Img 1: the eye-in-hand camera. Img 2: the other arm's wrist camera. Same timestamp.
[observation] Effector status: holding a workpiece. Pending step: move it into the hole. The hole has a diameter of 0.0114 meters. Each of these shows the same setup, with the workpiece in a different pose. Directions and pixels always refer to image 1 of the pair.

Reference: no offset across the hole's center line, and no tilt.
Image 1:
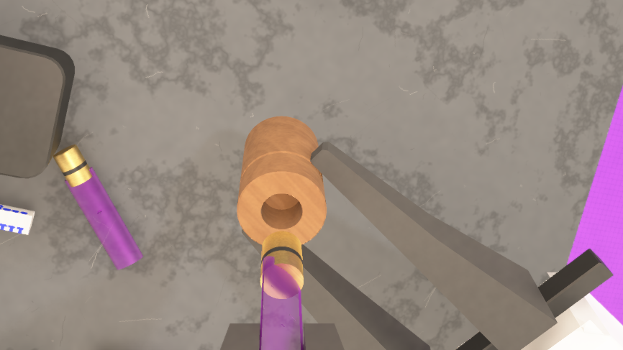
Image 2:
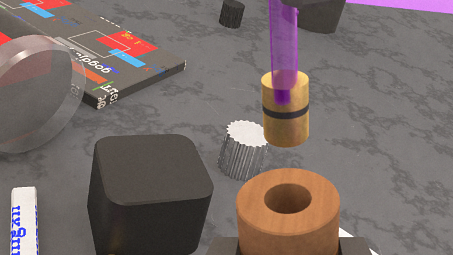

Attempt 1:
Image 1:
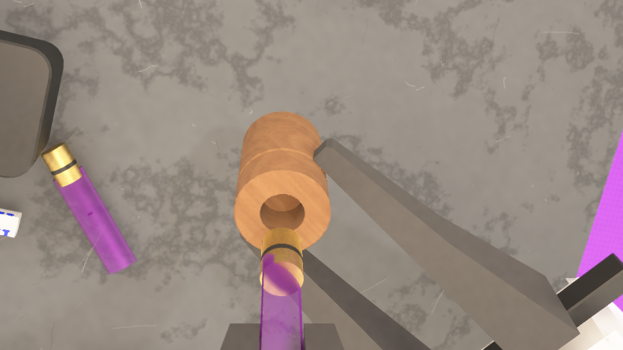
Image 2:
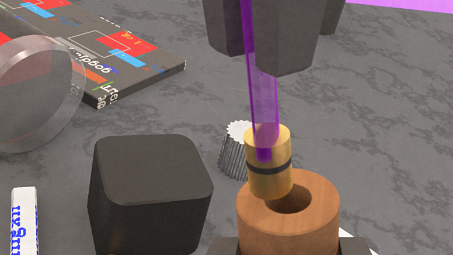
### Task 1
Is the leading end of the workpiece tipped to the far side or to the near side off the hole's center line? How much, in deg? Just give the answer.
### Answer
Near side, 2°

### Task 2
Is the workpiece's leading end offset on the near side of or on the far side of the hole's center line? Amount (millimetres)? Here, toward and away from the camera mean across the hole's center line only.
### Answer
Far side, 5 mm
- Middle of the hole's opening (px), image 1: (282, 214)
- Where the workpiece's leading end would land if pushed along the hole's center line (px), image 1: (281, 230)

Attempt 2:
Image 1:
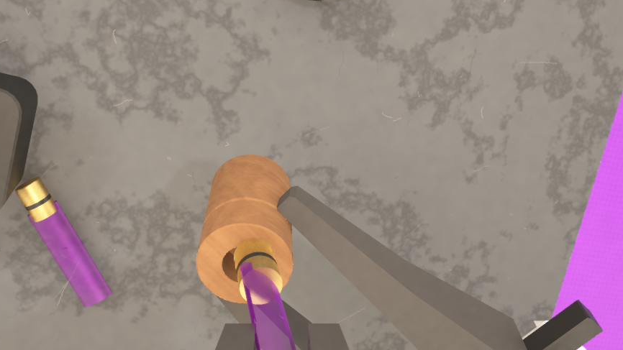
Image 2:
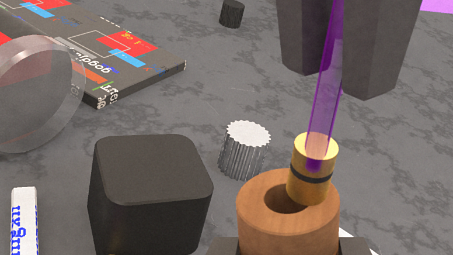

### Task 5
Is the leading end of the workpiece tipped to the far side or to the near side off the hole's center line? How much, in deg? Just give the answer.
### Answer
Far side, 4°

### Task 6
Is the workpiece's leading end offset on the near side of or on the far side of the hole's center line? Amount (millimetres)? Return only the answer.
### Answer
Near side, 4 mm
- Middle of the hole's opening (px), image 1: (244, 265)
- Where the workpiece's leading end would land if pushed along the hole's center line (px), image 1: (253, 252)

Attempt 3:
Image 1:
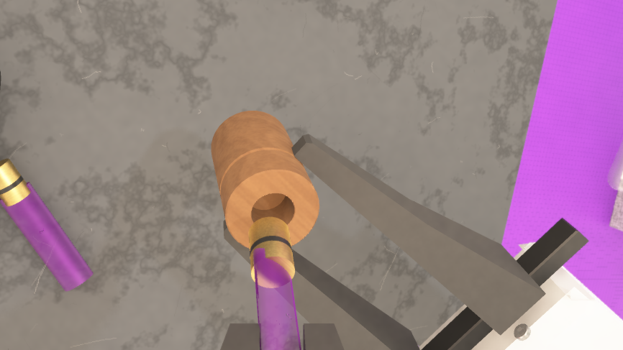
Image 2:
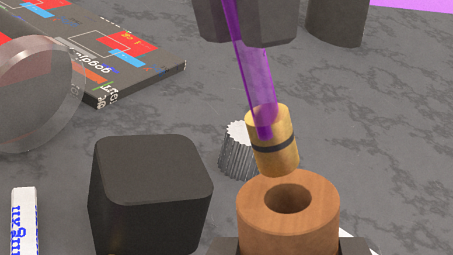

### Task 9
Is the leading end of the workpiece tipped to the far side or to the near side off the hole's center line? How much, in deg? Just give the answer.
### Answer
Near side, 6°
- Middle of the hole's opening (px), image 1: (273, 212)
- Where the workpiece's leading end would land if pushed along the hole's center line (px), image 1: (263, 214)

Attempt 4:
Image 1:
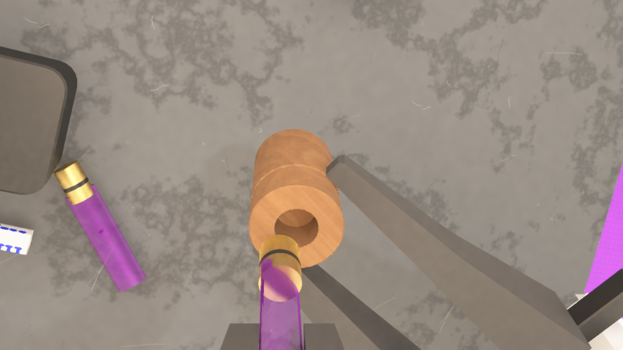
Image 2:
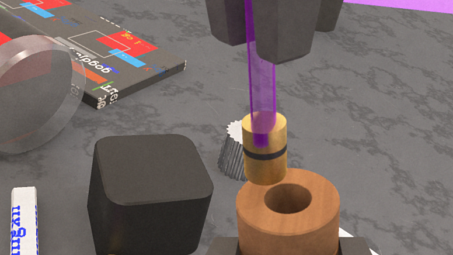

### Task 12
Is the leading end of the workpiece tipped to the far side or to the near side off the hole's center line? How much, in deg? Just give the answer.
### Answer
0°

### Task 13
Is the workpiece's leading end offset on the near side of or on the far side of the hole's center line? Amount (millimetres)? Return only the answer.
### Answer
Far side, 3 mm
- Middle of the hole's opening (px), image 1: (296, 228)
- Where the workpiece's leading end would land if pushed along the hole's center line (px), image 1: (279, 238)

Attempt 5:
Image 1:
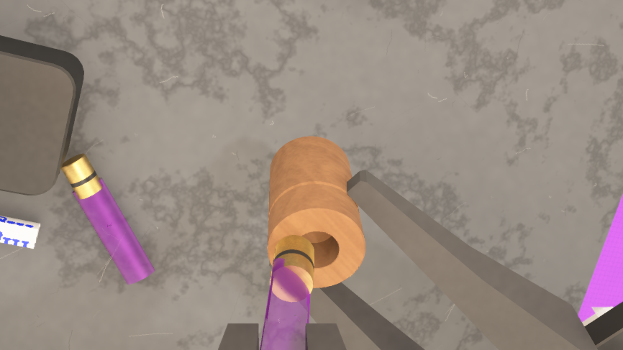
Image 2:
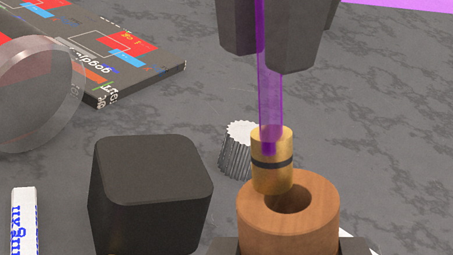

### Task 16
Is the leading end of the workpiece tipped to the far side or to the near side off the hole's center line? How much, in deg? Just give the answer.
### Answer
Far side, 5°

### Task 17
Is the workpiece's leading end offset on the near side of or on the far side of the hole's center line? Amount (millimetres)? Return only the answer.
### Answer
Near side, 1 mm
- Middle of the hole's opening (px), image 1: (316, 250)
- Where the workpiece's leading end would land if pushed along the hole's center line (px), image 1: (294, 249)
